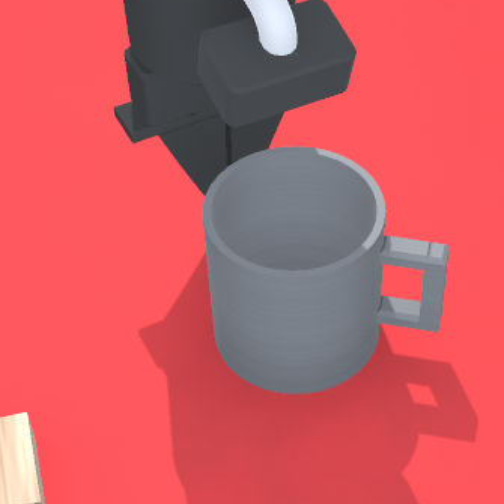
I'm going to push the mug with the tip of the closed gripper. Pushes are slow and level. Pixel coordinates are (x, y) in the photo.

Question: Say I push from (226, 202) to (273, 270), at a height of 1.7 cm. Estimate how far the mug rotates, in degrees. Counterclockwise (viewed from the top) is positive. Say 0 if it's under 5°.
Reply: 0
